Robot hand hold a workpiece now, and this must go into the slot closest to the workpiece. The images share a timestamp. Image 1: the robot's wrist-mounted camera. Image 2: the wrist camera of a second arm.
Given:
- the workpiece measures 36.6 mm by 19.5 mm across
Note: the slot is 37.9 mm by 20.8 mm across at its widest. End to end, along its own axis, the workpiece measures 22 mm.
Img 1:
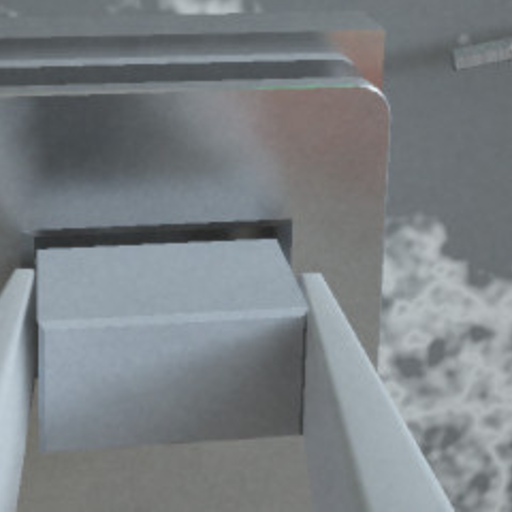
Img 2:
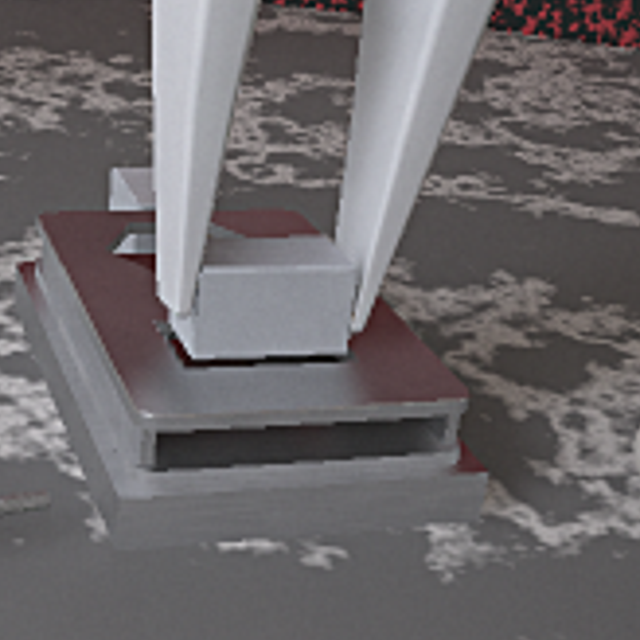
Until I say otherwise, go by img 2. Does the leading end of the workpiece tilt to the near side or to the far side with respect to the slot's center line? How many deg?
0°
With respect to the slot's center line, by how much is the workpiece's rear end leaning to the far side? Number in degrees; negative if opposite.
0
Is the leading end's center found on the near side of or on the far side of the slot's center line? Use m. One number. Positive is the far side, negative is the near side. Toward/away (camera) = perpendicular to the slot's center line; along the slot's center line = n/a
0.000
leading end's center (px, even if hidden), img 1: (157, 300)
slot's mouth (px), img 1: (158, 299)
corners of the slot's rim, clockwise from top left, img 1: (34, 242), (279, 231), (275, 353), (35, 367)
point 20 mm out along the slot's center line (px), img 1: (174, 373)
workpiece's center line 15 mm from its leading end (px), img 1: (168, 354)
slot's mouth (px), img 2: (256, 341)
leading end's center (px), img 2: (257, 341)
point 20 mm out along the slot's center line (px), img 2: (265, 260)
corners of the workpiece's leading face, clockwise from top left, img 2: (173, 327), (315, 322), (341, 354), (194, 360)
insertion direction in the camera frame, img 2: [-0.09, 0.92, 0.37]
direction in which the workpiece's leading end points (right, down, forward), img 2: [-0.09, 0.92, 0.37]
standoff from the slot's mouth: 0.000 m
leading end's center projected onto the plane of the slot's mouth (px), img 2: (256, 341)
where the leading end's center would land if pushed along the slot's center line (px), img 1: (157, 299)
